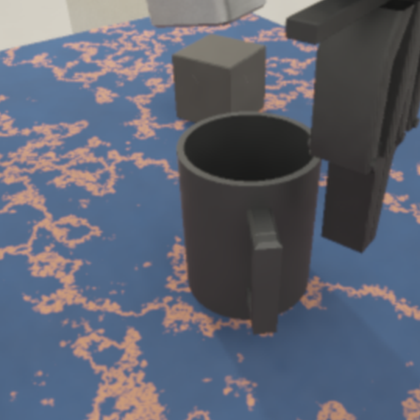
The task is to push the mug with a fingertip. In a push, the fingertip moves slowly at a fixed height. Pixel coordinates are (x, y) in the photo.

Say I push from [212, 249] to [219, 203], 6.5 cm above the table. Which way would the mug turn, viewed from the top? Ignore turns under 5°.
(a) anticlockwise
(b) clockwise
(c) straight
b
